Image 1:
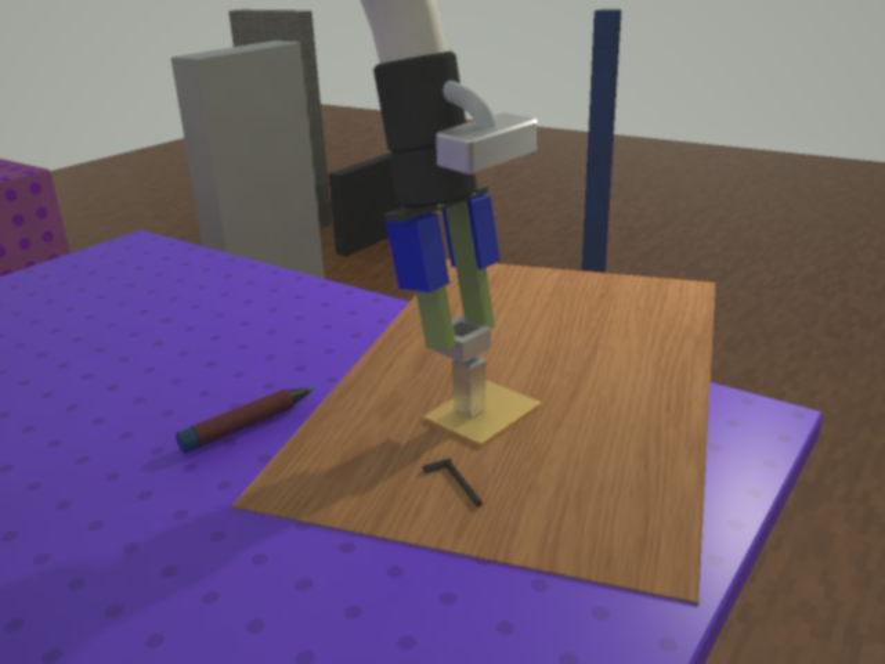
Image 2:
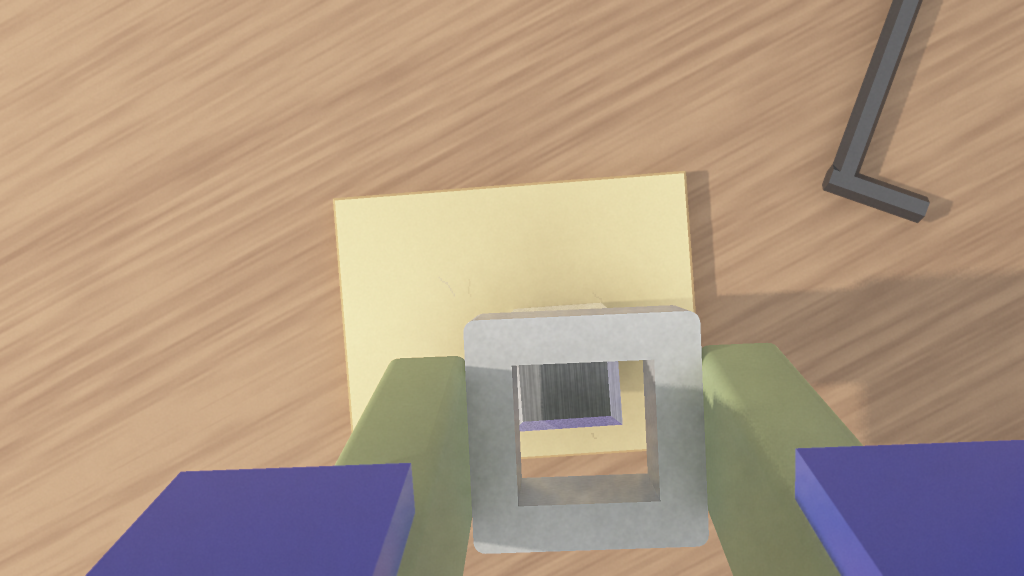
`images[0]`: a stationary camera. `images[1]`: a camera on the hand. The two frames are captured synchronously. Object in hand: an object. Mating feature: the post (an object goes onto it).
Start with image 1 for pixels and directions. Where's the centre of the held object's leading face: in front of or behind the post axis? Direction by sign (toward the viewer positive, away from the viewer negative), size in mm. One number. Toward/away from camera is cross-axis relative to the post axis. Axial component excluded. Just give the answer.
-1.8

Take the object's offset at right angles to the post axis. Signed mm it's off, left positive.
5.8 mm

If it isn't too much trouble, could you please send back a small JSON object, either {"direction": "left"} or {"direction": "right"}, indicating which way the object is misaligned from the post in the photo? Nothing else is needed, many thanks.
{"direction": "left"}

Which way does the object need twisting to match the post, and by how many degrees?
Counterclockwise, 2°
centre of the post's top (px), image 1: (469, 358)
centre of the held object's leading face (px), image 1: (461, 349)
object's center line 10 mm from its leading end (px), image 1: (461, 338)
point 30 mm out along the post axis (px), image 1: (468, 324)
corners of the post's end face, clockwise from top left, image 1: (455, 359), (467, 352), (482, 358), (470, 365)
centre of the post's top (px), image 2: (563, 374)
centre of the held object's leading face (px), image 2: (581, 413)
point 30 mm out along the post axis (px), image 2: (566, 401)
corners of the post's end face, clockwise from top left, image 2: (516, 334), (604, 327), (611, 415), (522, 421)
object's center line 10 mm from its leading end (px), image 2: (583, 423)
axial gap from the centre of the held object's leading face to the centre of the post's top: 7.6 mm
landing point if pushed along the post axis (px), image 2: (580, 406)
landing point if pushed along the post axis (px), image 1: (461, 357)

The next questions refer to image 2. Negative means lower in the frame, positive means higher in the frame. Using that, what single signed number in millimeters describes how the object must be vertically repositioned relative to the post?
+5.3 mm

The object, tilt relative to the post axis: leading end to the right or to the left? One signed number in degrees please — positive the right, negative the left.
0
